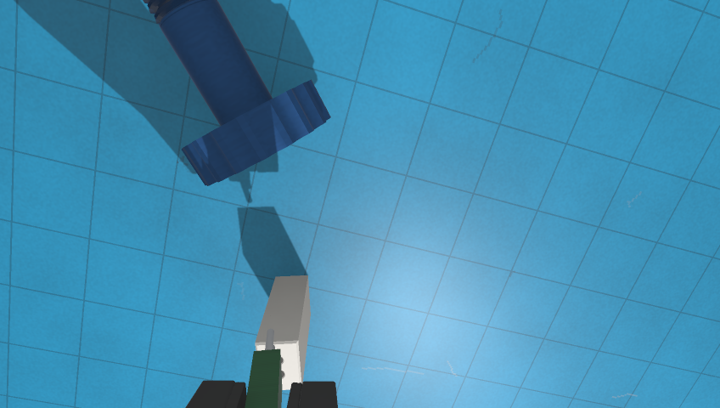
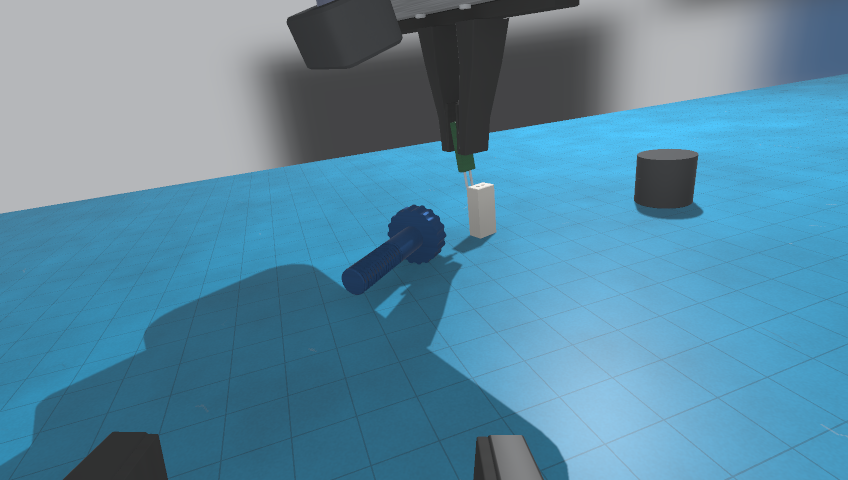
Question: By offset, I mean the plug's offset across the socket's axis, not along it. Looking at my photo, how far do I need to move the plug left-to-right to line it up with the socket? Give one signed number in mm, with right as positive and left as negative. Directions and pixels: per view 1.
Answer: +2.8 mm
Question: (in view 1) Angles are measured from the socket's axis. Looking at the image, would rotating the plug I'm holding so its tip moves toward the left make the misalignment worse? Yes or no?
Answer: Yes
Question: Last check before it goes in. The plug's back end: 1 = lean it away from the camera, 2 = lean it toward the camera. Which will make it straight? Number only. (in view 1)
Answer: 1
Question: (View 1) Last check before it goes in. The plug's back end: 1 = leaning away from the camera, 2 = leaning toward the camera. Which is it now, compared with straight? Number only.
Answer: 2
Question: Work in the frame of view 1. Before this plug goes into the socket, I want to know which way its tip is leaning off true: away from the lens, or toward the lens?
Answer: Away from the lens
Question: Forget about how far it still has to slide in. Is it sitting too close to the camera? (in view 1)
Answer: Yes
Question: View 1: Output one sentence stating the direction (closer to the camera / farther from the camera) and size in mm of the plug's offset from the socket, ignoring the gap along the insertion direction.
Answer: The plug is 7.6 mm closer to the camera.
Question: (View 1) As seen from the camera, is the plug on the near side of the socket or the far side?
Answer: near
